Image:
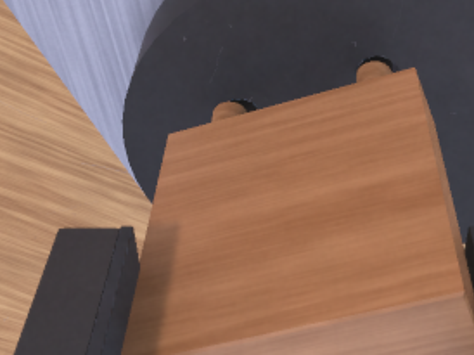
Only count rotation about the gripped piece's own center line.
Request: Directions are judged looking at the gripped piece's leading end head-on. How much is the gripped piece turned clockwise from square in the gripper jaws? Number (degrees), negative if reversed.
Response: 20

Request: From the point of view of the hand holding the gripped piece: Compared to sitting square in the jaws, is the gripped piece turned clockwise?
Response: no
